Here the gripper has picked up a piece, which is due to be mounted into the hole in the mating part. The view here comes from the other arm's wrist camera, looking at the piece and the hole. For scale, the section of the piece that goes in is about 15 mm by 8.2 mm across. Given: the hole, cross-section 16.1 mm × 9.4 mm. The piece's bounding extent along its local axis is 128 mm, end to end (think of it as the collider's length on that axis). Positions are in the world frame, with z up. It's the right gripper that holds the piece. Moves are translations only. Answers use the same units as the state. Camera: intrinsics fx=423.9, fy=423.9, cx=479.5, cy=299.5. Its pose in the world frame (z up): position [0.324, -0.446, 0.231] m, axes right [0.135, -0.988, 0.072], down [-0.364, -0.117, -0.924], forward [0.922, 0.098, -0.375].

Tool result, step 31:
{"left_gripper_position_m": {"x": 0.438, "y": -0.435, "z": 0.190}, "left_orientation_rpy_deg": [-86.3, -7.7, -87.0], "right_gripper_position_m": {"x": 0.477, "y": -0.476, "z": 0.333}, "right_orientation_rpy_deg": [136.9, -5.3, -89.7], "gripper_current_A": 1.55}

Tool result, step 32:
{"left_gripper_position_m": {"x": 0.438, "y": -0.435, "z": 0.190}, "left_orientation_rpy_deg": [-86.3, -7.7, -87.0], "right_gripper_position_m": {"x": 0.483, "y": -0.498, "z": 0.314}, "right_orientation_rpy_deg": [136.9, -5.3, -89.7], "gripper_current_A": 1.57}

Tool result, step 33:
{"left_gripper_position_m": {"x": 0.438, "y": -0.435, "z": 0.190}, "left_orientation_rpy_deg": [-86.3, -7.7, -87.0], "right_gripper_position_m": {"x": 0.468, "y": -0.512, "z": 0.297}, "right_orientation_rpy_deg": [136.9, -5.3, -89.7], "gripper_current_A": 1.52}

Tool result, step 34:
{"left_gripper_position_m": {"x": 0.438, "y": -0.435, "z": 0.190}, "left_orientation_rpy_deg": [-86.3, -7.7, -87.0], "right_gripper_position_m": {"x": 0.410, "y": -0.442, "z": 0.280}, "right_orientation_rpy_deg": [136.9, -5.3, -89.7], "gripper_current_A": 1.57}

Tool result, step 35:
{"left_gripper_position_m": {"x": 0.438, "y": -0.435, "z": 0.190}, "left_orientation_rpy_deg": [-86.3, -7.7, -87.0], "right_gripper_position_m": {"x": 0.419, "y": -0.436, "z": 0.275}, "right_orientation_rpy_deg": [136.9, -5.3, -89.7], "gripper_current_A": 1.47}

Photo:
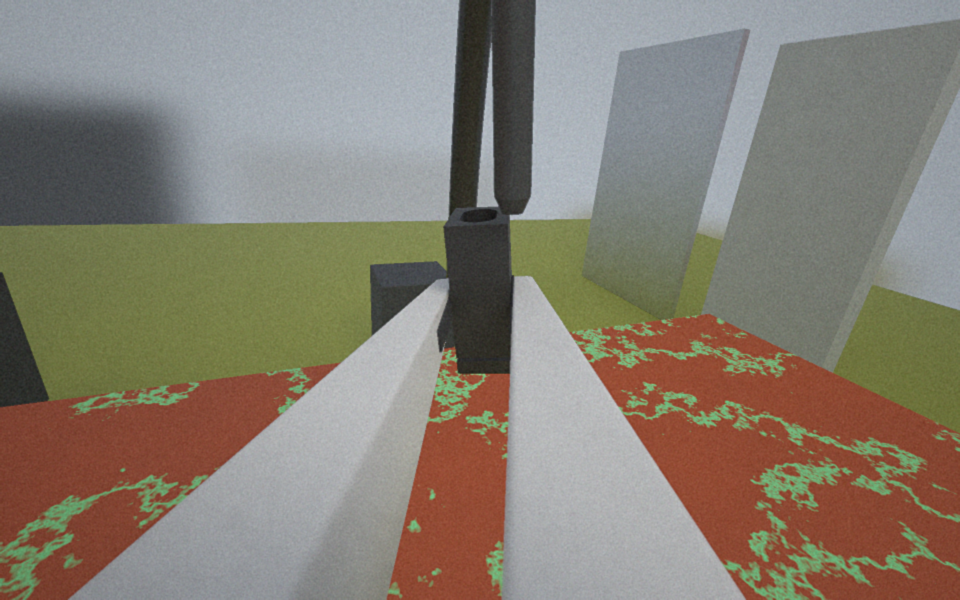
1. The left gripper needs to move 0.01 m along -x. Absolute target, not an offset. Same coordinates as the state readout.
{"x": 0.428, "y": -0.435, "z": 0.190}

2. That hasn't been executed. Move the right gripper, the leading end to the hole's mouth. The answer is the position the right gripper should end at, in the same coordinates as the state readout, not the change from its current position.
{"x": 0.429, "y": -0.427, "z": 0.271}

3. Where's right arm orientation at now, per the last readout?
[136.9, -5.3, -89.7]

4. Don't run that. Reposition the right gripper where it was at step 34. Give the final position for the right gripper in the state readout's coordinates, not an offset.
{"x": 0.410, "y": -0.442, "z": 0.280}
